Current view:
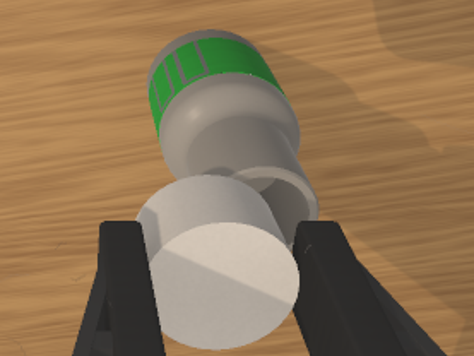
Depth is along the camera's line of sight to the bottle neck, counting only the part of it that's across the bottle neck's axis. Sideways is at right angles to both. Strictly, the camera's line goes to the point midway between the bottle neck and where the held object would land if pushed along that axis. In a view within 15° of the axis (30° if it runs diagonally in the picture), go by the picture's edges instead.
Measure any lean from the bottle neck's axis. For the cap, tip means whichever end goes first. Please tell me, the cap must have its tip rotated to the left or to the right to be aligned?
To the right.
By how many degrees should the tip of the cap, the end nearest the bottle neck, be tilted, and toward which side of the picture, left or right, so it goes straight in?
2° to the right
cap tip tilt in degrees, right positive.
-2
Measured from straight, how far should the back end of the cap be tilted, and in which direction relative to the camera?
2°, away from the camera
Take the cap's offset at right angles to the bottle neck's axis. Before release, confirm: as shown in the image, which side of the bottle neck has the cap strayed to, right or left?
Left
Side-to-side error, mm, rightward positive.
-11 mm
